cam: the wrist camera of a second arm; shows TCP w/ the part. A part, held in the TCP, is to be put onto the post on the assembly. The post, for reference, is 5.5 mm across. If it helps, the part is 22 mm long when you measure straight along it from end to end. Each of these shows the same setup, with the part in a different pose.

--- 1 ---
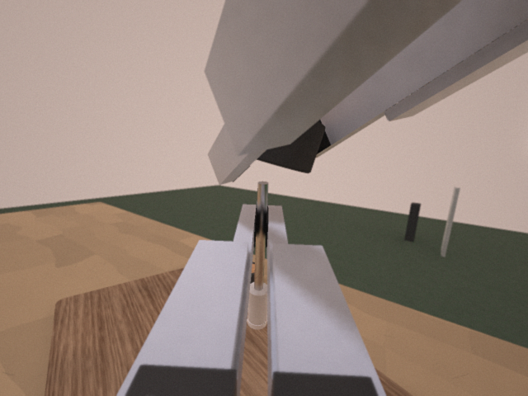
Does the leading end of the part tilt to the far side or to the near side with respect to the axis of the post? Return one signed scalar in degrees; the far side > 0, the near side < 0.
-9
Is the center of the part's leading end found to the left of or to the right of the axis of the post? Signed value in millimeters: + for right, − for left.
2
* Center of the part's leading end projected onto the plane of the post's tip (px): (266, 181)

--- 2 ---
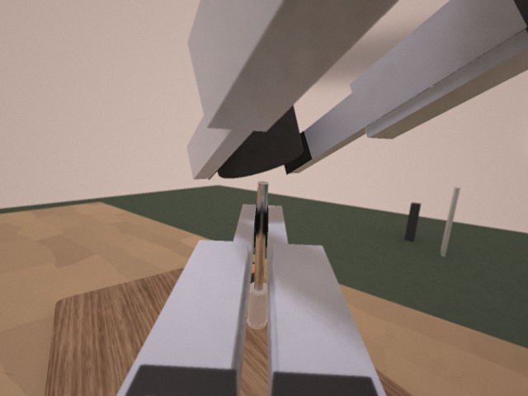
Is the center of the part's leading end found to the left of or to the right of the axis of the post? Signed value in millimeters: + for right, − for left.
-2
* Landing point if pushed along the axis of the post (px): (259, 180)

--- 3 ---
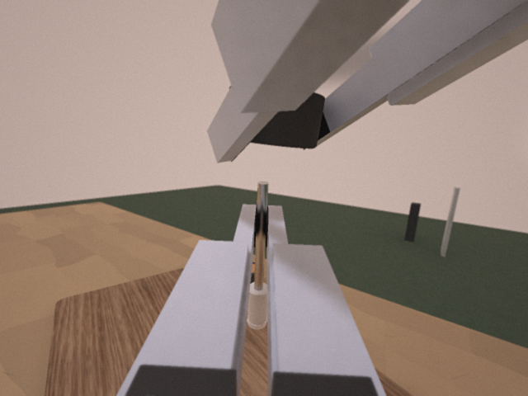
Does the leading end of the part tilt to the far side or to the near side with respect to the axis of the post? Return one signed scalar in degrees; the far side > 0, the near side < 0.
-4
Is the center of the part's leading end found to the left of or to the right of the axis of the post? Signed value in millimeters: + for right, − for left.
3
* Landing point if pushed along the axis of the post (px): (269, 180)
